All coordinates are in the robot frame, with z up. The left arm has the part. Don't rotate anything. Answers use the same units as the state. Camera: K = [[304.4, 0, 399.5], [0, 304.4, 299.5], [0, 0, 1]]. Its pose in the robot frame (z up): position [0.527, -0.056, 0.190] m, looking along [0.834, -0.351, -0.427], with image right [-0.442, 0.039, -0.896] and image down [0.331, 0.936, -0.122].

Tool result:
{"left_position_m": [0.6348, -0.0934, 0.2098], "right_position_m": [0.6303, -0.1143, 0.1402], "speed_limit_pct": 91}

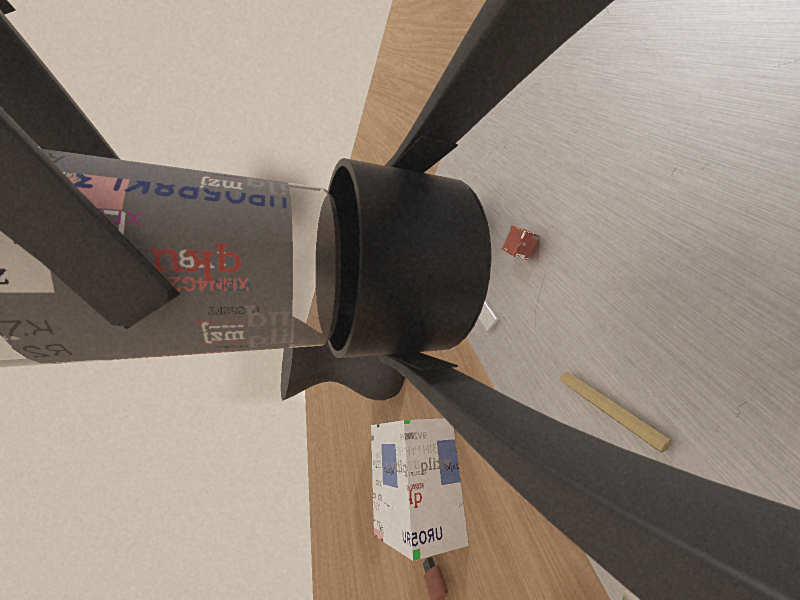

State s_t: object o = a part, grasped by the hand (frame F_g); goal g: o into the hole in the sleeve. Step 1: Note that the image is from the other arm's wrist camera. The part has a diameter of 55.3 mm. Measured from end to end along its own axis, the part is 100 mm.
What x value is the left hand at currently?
0.6348 m
